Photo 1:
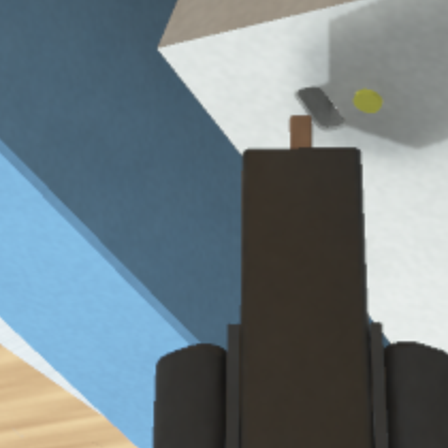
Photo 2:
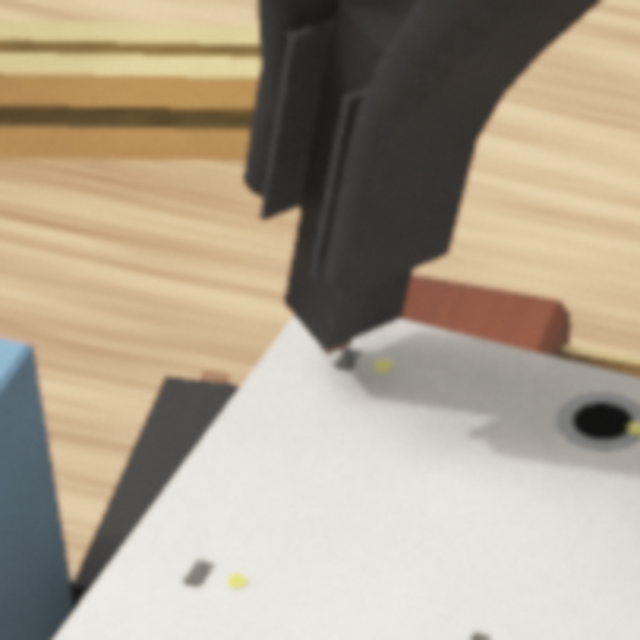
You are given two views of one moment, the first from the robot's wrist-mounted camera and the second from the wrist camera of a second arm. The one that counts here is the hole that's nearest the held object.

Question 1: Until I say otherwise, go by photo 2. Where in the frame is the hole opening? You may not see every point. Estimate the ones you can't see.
(348, 358)
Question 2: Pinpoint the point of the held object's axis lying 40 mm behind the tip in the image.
(391, 79)
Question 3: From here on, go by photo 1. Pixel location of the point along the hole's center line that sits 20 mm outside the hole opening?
(240, 336)
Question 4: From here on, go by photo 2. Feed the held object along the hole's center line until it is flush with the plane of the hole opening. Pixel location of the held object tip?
(335, 357)
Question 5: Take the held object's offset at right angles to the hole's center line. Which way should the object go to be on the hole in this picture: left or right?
right
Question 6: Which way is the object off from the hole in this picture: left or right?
left
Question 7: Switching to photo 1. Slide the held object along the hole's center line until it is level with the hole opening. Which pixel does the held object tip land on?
(306, 115)
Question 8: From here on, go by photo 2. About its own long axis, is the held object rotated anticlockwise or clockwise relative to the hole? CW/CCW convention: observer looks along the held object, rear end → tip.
clockwise
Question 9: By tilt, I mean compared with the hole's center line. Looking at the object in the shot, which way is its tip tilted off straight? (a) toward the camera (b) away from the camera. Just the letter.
b
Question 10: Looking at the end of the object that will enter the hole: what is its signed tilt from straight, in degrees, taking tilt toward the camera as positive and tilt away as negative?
-12.5°
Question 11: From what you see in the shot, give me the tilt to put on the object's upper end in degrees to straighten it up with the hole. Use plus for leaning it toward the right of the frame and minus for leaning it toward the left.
-9.8°
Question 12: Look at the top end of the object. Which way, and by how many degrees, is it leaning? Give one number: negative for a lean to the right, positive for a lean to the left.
-9.8°
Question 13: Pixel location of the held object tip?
(335, 346)
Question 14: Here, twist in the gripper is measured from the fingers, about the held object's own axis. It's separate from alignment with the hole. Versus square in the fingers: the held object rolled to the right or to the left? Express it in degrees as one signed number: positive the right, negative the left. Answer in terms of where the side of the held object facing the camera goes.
0.0
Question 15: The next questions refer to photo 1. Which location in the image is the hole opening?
(320, 109)
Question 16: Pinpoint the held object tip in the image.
(300, 131)
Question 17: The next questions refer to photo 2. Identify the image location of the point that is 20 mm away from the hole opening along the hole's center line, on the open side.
(340, 205)
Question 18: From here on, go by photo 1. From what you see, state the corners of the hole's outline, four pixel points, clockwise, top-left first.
(293, 92), (318, 87), (346, 125), (322, 130)
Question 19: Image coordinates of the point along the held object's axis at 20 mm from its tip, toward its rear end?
(304, 365)
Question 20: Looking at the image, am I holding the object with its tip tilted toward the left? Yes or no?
Yes
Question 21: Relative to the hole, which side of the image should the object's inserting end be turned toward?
Right
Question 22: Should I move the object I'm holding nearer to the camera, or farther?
I should move it nearer.
